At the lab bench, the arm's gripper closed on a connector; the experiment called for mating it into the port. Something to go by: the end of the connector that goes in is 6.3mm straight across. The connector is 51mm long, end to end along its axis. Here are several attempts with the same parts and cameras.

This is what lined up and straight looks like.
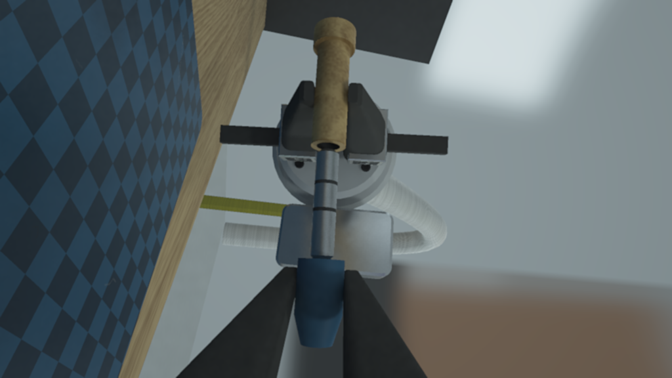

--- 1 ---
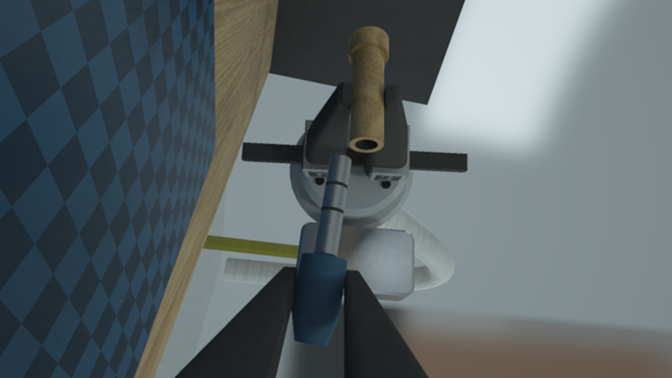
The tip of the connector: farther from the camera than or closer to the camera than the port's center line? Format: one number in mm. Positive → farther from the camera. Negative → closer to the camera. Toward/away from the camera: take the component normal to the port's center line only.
3.4

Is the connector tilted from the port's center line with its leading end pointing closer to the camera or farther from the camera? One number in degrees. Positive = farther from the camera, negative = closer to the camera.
1

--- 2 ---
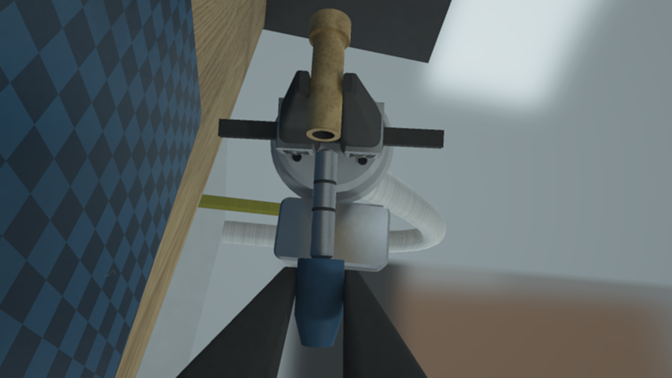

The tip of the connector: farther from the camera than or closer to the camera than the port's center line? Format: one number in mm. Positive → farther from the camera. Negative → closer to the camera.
-1.1

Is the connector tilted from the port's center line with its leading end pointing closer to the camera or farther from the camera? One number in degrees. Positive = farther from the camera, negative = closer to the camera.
0

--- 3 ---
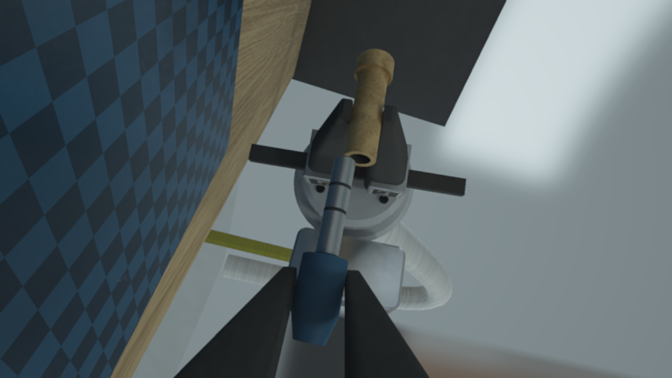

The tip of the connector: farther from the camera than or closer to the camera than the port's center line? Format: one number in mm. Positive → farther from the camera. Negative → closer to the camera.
-2.1

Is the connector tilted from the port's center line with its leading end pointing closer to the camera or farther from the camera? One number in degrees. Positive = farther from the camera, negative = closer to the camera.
0
